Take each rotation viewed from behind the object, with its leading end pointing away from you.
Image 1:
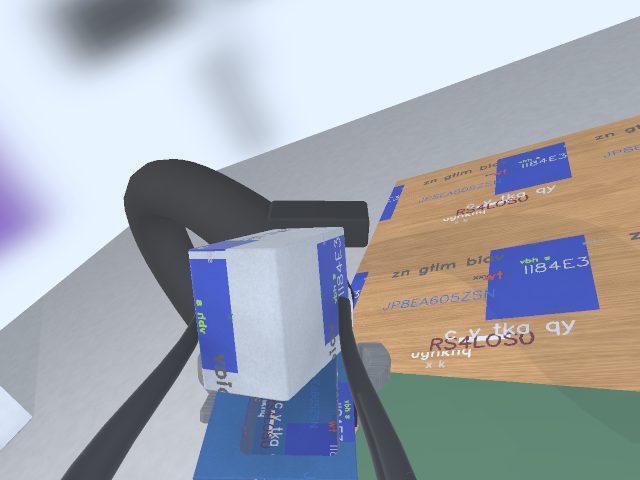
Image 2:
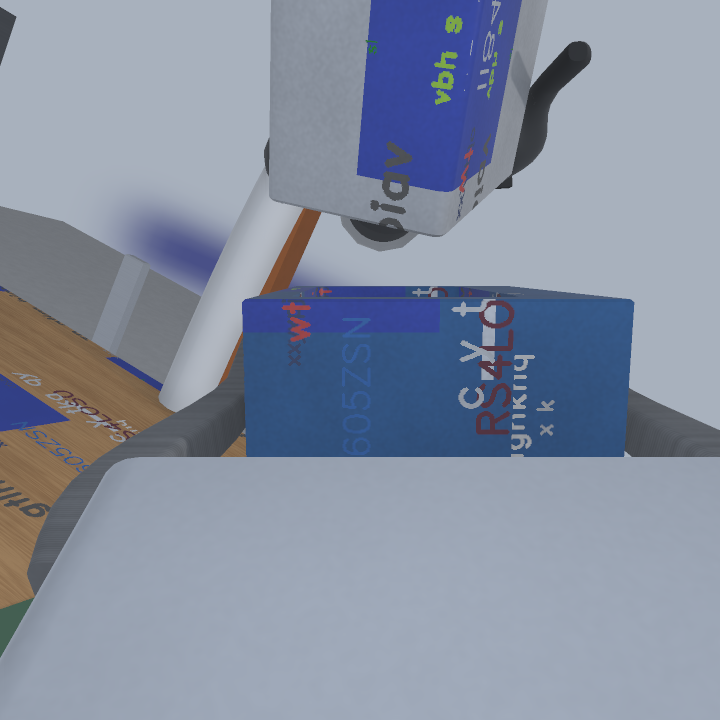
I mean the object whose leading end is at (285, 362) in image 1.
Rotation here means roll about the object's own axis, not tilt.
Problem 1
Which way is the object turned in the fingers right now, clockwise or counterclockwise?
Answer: Clockwise
